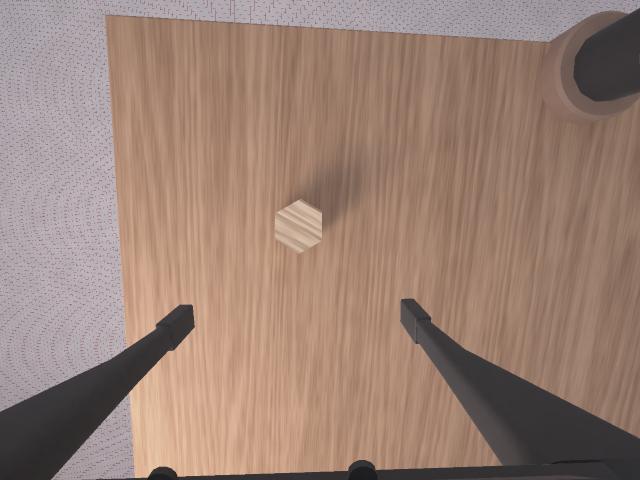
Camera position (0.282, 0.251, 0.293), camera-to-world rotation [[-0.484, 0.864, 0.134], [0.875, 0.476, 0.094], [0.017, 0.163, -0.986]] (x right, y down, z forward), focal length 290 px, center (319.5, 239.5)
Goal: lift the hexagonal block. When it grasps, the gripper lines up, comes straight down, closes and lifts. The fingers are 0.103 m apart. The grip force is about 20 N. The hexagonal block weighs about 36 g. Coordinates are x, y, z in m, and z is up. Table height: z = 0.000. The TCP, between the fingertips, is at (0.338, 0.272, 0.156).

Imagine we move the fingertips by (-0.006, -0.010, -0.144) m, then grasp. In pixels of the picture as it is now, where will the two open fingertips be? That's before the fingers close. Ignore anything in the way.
(247, 244) and (352, 242)

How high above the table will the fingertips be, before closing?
0.012 m

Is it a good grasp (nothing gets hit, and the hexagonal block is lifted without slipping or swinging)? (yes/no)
no

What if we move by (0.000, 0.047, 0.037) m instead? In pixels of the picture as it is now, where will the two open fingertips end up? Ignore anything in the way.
(265, 410) and (529, 402)

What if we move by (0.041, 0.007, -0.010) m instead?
(181, 374) and (366, 368)
